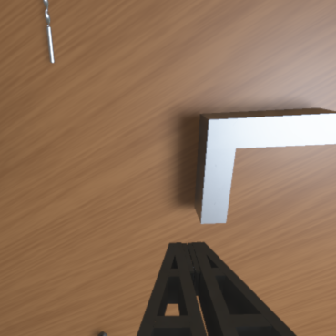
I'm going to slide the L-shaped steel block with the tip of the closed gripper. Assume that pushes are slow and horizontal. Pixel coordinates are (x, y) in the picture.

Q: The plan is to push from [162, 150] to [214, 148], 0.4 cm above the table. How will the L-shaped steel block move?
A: It slides along with almost no turn.
